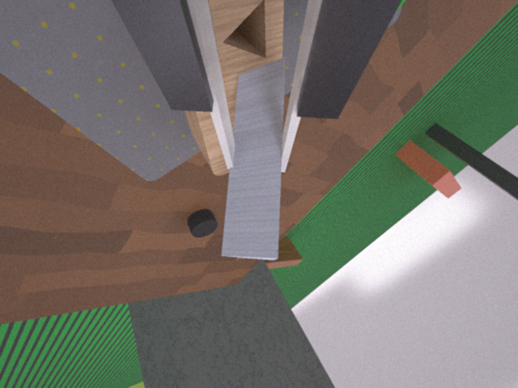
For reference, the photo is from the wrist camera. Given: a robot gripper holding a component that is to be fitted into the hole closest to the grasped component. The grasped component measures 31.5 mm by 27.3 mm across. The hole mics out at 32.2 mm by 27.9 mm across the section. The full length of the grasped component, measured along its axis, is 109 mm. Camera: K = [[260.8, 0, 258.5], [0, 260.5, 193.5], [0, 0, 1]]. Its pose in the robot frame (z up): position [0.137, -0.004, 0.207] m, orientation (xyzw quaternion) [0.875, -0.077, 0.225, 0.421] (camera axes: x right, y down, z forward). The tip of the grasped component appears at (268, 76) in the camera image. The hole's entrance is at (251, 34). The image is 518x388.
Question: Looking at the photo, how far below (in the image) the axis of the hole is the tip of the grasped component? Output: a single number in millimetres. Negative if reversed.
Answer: 11.0

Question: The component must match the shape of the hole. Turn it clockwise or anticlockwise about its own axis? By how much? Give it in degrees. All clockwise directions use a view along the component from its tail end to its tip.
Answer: clockwise, 2°

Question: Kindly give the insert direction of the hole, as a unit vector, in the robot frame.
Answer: [0.00, 0.00, -1.00]

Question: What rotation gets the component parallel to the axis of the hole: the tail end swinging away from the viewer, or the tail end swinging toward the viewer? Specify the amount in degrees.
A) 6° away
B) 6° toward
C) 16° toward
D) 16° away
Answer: A

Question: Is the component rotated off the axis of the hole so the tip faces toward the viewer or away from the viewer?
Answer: away

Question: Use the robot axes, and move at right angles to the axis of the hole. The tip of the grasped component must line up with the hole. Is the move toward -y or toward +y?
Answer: +y

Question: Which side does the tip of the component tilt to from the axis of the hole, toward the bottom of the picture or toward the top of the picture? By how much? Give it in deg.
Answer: up, 37°

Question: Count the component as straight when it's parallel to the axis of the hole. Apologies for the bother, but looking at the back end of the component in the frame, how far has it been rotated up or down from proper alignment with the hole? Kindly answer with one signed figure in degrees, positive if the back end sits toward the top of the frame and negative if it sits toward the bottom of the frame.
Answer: -37°

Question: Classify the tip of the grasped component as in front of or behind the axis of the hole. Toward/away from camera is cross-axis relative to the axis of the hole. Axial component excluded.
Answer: behind

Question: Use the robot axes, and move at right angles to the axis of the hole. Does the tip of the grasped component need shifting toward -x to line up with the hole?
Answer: yes

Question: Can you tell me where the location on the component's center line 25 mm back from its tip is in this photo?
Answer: (266, 111)

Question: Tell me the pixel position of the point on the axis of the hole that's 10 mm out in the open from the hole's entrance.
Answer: (259, 41)

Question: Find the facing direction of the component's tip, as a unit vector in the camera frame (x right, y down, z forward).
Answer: [0.06, -0.96, 0.27]

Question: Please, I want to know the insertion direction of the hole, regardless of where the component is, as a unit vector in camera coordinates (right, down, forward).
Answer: [-0.46, -0.70, 0.54]

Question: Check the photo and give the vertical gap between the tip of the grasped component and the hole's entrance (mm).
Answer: 15.7 mm

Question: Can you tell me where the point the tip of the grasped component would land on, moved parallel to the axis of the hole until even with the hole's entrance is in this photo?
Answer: (256, 64)

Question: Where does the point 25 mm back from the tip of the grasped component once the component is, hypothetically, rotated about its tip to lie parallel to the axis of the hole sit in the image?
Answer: (289, 96)
